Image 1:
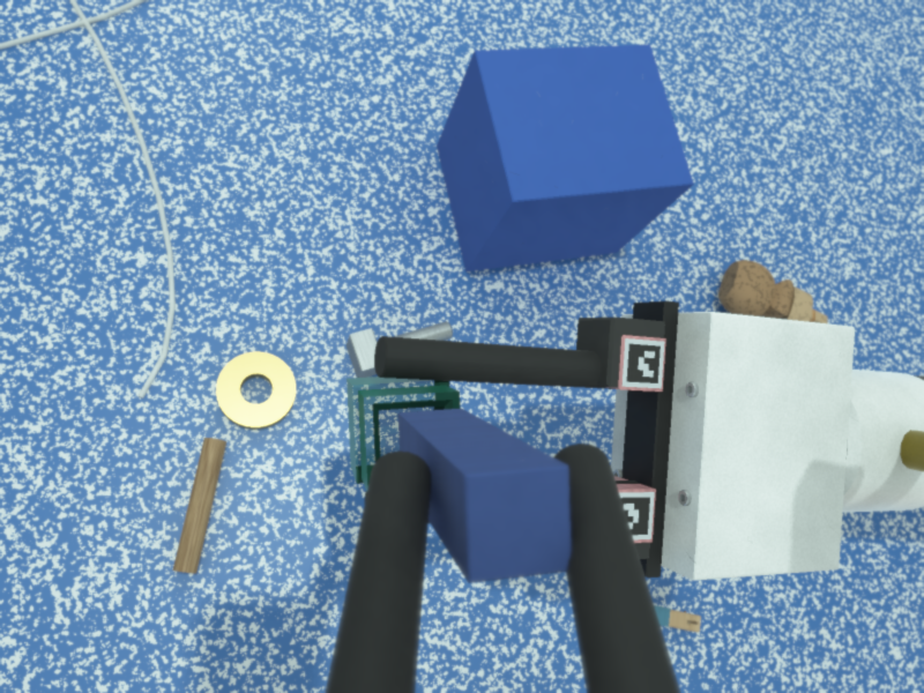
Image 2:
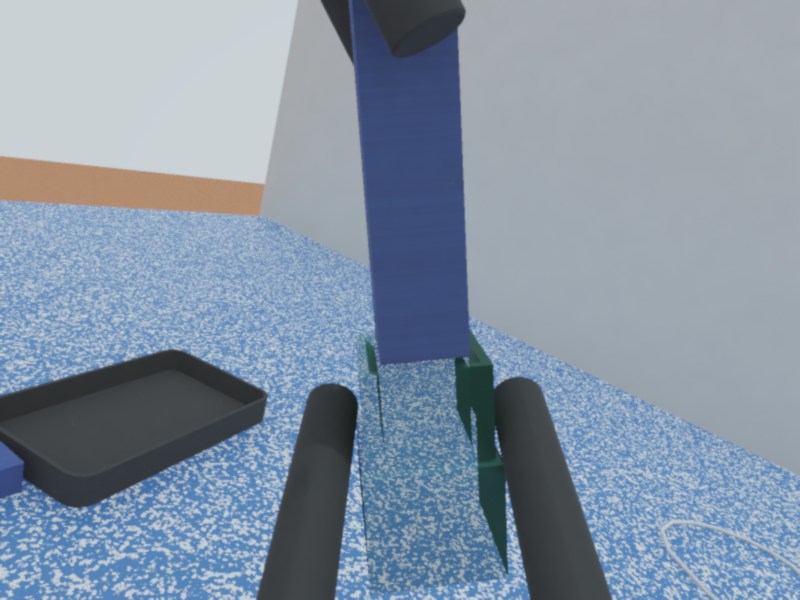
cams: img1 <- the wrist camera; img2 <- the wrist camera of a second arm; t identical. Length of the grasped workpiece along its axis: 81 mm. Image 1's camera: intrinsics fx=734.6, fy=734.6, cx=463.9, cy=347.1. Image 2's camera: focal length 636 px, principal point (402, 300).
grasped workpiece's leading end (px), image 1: (431, 442)
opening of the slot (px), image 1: (414, 442)
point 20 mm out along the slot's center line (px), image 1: (426, 455)
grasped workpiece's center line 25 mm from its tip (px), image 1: (449, 459)
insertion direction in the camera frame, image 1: [-0.22, -0.03, 0.98]
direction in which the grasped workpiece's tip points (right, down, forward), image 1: [-0.22, -0.03, 0.98]
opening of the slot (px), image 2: (418, 348)
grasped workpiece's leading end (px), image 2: (420, 346)
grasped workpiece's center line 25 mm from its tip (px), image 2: (412, 223)
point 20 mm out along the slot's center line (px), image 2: (412, 254)
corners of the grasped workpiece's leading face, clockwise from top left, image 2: (375, 337), (454, 330), (470, 357), (380, 365)
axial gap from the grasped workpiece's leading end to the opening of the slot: 2 mm
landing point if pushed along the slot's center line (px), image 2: (420, 355)
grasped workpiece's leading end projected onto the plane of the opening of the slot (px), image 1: (430, 441)

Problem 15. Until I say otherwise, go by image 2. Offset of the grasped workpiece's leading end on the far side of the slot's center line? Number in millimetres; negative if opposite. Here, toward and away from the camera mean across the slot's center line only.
-4

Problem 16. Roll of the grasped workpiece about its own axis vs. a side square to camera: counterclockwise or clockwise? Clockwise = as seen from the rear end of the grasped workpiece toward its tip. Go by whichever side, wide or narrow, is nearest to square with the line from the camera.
counterclockwise

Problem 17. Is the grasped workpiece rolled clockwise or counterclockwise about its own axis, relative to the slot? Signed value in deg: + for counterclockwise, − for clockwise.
0
